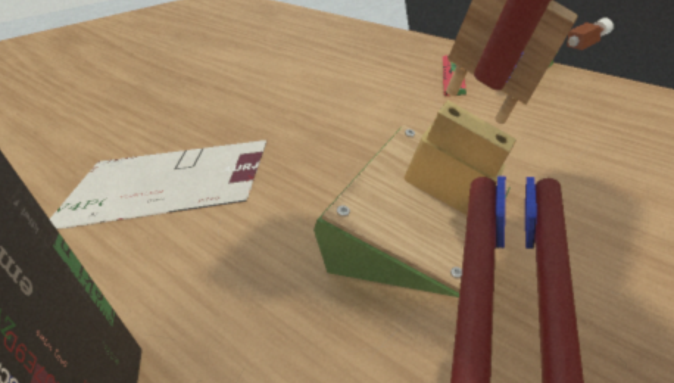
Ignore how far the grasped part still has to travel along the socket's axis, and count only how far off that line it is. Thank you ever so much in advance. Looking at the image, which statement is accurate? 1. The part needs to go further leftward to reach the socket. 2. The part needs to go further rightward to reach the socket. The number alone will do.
2

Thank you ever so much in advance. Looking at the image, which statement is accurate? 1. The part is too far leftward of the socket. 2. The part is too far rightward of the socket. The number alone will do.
1

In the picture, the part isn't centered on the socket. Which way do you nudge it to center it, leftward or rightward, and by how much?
Rightward, 4.5 mm
